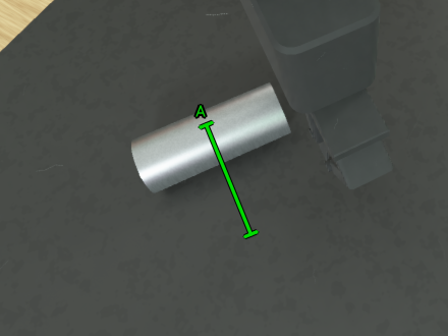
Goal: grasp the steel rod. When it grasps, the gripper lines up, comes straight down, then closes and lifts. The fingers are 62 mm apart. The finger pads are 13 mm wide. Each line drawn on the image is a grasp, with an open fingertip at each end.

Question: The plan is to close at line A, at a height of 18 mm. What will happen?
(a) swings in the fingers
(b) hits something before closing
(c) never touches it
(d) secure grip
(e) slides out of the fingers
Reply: b
